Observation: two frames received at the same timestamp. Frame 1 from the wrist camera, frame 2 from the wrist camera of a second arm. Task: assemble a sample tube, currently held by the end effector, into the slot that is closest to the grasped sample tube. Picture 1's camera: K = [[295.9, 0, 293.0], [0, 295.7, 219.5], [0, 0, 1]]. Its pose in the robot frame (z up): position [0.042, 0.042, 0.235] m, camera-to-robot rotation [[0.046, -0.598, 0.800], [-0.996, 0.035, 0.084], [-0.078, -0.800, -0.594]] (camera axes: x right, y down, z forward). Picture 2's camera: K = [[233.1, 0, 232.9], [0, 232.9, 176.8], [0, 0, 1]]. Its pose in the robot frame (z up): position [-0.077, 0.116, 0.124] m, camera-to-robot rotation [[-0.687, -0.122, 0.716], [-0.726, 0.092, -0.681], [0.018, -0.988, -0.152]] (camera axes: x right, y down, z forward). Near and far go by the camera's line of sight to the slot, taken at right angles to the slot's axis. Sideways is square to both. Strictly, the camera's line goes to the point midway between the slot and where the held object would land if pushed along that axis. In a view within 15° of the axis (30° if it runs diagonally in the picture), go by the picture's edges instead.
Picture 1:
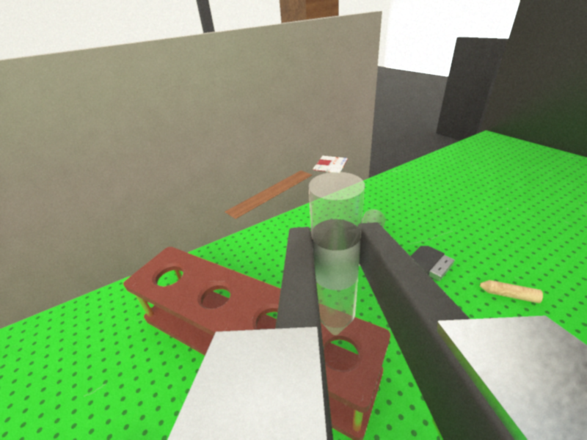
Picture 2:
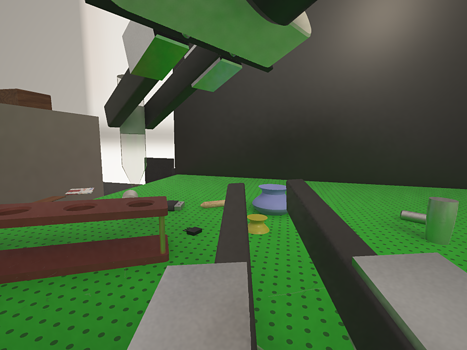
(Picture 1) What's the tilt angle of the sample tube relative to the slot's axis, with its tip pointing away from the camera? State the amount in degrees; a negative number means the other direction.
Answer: 0
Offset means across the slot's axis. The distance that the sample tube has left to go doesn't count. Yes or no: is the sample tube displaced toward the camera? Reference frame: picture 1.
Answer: No
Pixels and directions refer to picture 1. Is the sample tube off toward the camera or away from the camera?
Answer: away from the camera
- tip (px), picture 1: [335, 330]
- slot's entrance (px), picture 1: [340, 350]
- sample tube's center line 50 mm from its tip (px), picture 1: [335, 270]
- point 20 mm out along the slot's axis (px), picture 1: [341, 331]
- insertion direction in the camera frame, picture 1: [0.08, 0.80, 0.59]
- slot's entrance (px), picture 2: [140, 203]
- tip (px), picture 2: [135, 186]
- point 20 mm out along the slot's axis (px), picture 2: [140, 182]
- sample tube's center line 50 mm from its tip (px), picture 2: [132, 131]
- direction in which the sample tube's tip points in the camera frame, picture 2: [-0.02, 0.99, 0.15]
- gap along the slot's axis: 17 mm
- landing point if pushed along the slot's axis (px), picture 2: [136, 203]
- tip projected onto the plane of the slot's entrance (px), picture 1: [334, 346]
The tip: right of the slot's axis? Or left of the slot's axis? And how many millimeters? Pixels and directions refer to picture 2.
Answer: left, 4 mm
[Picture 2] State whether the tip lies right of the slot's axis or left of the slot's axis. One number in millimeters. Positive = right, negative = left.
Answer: -4
